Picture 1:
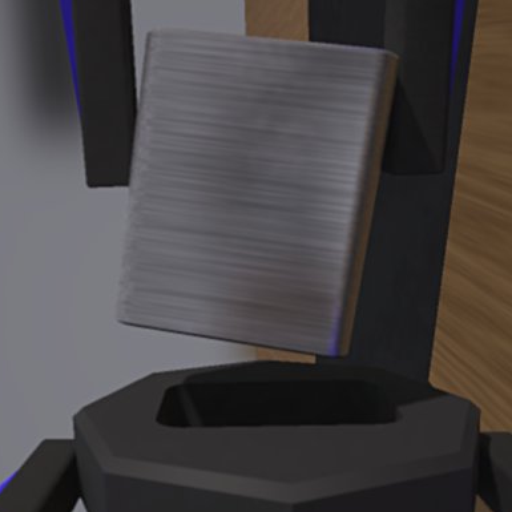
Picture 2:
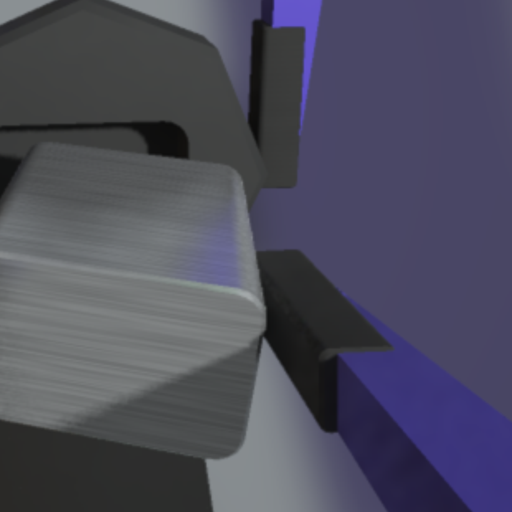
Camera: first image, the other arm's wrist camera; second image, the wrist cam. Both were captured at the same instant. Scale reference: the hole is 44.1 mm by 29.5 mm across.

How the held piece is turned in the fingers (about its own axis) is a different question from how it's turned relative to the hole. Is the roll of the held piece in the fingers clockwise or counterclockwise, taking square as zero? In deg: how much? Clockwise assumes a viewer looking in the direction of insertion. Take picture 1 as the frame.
8° clockwise
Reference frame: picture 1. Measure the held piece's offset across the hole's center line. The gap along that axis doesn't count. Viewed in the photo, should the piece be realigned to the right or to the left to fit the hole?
Right
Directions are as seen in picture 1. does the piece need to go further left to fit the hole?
no
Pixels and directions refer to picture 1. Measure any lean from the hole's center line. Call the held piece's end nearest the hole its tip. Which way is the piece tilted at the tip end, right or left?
Left
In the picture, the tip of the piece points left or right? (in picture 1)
left
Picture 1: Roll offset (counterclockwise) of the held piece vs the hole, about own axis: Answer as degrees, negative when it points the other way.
-6
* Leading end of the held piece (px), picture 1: [233, 328]
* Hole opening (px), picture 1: [274, 401]
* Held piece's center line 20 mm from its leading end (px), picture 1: [248, 224]
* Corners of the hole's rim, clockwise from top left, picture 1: [167, 383], [372, 379], [410, 423], [152, 428]
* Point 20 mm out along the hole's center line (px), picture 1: [272, 298]
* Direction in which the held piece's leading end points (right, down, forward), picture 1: [-0.13, 0.98, 0.17]
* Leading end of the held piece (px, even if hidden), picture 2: [126, 216]
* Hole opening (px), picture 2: [84, 189]
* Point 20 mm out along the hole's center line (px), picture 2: [89, 227]
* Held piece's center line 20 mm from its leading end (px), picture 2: [118, 262]
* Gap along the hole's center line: 14.4 mm
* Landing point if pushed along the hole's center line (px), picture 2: [119, 190]
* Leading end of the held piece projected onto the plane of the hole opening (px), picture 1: [235, 401]
